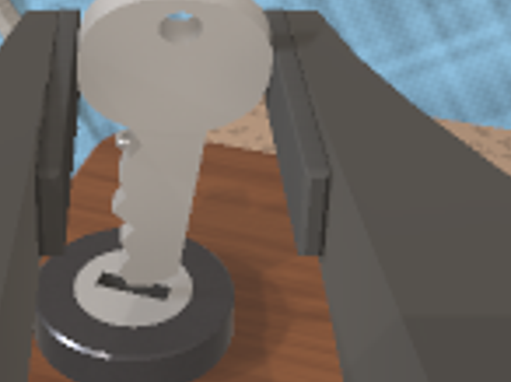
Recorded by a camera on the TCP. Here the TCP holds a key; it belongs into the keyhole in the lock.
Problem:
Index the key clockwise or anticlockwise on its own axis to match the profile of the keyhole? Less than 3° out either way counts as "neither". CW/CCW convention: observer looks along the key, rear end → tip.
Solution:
Clockwise
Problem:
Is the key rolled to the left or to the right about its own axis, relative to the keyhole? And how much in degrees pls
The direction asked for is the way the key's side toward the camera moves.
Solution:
Right, 19°
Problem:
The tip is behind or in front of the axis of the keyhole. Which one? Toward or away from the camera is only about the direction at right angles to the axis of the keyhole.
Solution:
In front
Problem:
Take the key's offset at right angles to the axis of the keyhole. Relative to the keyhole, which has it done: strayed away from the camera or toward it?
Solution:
toward
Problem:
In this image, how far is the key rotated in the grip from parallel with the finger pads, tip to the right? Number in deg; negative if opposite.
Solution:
-5
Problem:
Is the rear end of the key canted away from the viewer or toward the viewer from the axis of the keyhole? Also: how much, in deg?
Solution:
Toward, 19°
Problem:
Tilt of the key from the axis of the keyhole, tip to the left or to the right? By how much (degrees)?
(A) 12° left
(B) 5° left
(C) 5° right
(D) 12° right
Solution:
B
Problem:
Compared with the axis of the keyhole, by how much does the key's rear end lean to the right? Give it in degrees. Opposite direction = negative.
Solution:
5
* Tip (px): [139, 277]
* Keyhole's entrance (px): [133, 286]
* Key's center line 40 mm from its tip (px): [175, 46]
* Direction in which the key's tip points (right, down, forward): [-0.08, 0.71, 0.70]
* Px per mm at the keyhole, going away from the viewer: 5.3
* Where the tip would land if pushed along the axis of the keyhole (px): [139, 300]
